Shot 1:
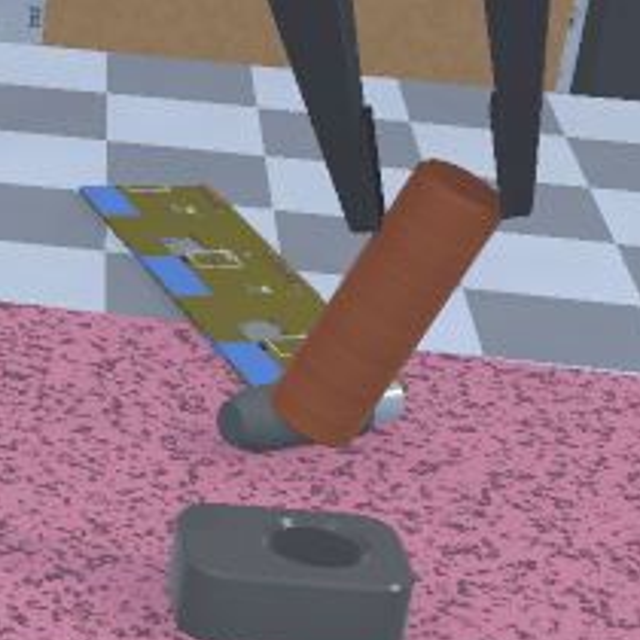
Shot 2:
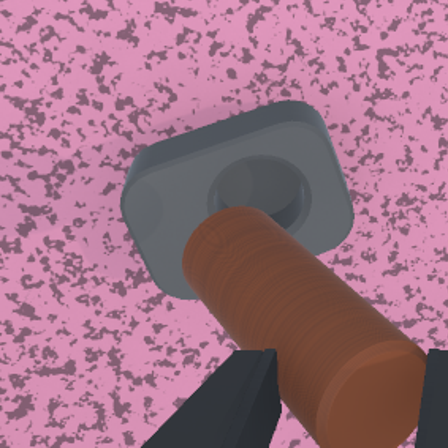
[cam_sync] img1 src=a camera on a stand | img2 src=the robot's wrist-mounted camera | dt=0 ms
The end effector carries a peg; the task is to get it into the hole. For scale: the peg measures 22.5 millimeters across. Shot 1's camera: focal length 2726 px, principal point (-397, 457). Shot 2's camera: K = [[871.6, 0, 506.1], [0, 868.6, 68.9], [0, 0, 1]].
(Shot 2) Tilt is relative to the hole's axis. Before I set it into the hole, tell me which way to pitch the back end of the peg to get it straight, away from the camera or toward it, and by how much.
Away from the camera by 2°

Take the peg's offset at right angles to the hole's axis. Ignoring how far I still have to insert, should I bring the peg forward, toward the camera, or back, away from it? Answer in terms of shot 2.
I should bring it back.

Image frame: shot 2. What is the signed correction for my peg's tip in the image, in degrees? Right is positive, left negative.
21°

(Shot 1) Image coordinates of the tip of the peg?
(307, 421)

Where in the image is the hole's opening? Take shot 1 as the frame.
(316, 541)

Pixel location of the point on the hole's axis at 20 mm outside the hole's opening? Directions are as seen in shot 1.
(329, 467)

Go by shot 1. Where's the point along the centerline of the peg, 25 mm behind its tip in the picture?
(363, 337)

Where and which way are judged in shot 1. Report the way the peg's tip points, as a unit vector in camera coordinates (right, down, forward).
[-0.39, 0.77, 0.50]

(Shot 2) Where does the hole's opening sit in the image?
(260, 201)

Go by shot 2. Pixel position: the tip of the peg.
(230, 250)

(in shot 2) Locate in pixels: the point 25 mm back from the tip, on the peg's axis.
(275, 297)

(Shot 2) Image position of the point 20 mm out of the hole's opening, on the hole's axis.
(261, 236)

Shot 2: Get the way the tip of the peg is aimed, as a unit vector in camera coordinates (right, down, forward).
[-0.61, -0.22, 0.76]

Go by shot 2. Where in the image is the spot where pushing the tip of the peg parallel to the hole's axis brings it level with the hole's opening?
(231, 197)

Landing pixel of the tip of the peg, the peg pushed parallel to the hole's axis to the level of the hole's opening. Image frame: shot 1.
(288, 532)
